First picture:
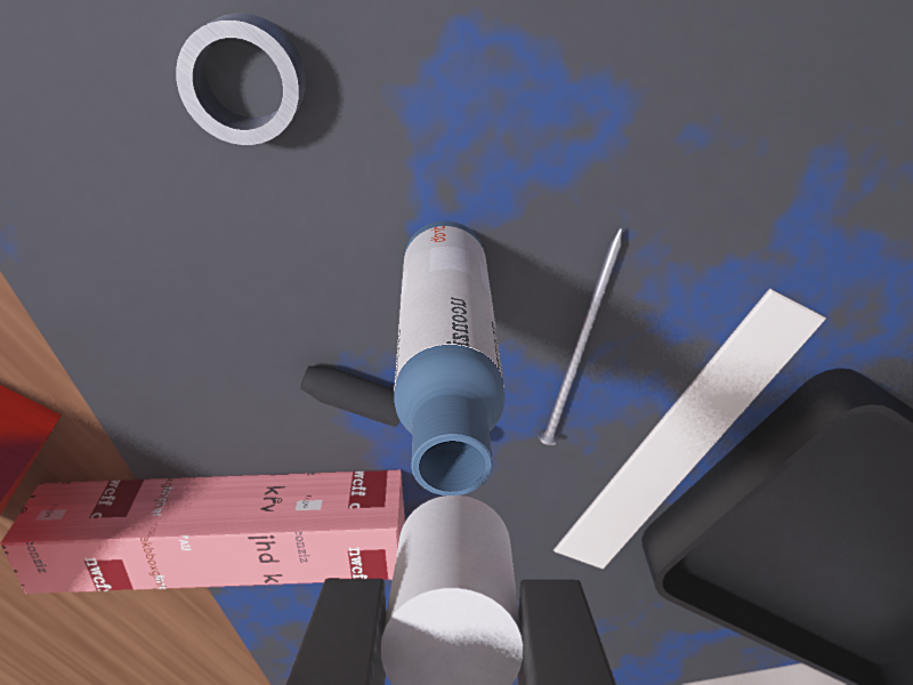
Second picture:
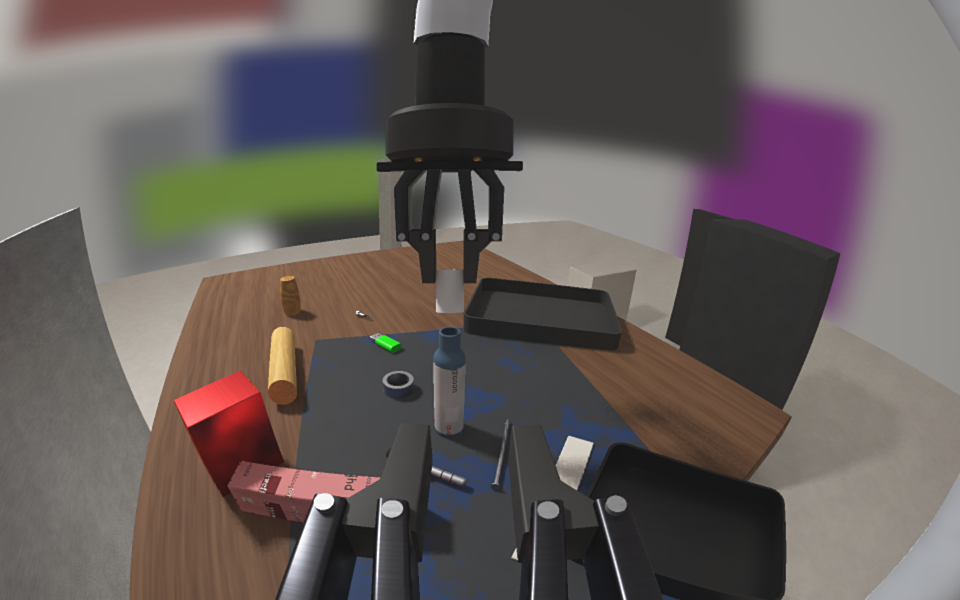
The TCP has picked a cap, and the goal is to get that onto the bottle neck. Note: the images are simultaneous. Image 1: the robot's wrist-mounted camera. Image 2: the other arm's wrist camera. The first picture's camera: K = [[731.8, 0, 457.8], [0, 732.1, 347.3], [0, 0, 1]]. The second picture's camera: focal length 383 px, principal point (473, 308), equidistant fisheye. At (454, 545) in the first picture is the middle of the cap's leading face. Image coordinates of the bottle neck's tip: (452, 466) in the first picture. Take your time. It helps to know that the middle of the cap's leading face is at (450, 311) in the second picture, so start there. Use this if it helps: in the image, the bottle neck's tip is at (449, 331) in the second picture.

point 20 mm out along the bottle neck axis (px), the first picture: (455, 550)
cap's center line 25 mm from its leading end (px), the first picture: (452, 638)
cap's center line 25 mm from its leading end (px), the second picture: (449, 274)
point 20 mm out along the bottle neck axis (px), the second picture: (450, 304)
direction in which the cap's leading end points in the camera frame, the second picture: [0.01, 0.99, 0.10]
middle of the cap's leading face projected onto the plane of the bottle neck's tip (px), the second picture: (449, 333)
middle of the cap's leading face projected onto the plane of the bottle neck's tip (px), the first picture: (452, 479)
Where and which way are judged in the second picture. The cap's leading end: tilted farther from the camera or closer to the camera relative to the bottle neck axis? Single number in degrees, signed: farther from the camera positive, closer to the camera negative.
-19
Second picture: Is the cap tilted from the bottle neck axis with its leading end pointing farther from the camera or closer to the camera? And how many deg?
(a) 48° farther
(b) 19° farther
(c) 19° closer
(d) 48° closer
c
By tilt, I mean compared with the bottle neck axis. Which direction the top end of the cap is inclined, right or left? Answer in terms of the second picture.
It is inclined to the left.
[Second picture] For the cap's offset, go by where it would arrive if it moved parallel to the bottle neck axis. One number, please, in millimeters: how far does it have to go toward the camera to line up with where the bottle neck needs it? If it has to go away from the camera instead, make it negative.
-3 mm
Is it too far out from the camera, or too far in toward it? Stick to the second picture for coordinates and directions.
Too far in toward the camera, 3 mm.
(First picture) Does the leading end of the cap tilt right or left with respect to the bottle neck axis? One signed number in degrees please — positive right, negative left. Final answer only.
2
